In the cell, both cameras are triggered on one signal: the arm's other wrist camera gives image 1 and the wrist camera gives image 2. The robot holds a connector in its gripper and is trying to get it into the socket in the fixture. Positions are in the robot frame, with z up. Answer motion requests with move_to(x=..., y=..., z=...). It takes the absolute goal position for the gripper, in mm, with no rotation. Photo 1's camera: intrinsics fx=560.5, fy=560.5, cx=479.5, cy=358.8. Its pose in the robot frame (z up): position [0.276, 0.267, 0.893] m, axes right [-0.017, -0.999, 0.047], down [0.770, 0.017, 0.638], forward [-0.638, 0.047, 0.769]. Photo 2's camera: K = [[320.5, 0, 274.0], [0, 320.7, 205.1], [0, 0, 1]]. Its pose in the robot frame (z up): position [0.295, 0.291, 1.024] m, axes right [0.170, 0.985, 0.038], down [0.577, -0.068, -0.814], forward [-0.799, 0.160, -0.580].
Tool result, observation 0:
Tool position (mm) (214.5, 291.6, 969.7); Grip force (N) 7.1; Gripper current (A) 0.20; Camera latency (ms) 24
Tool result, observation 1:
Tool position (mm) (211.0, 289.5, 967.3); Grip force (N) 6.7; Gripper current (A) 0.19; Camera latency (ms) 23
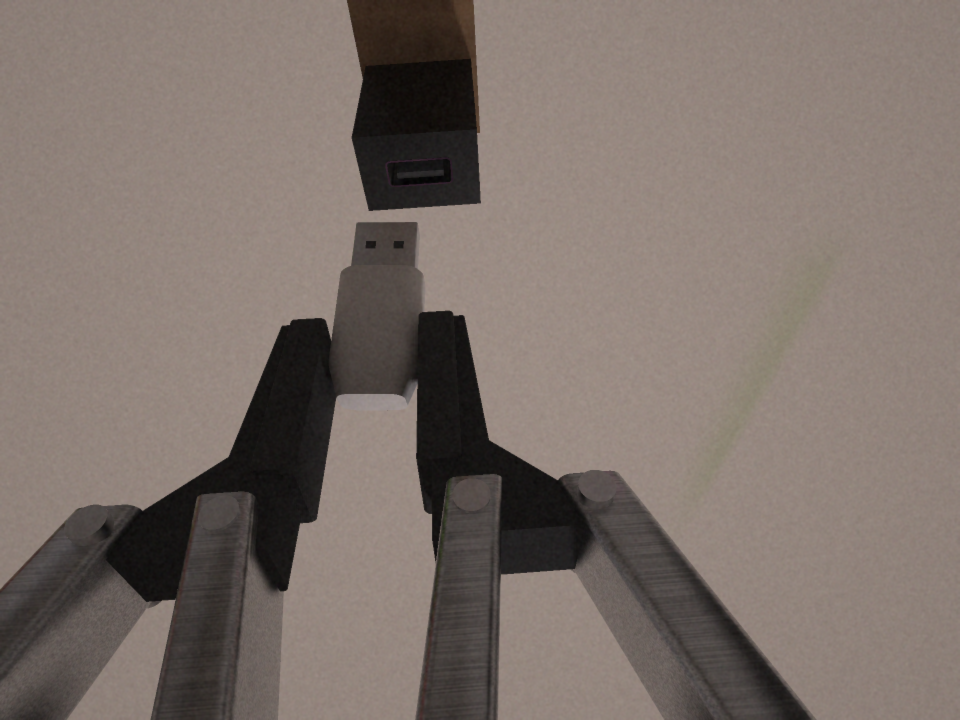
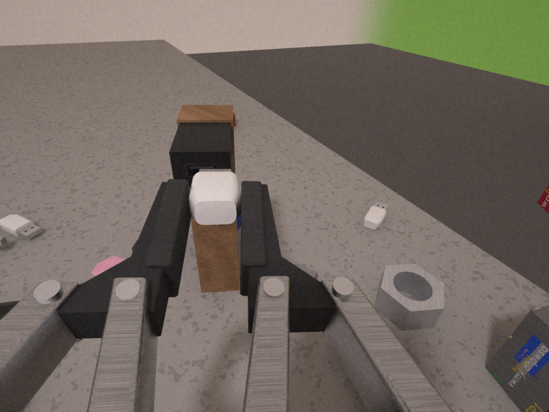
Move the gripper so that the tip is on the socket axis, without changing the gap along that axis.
move_to(x=210.6, y=283.0, z=962.7)

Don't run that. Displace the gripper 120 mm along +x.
move_to(x=331.0, y=289.5, z=967.3)
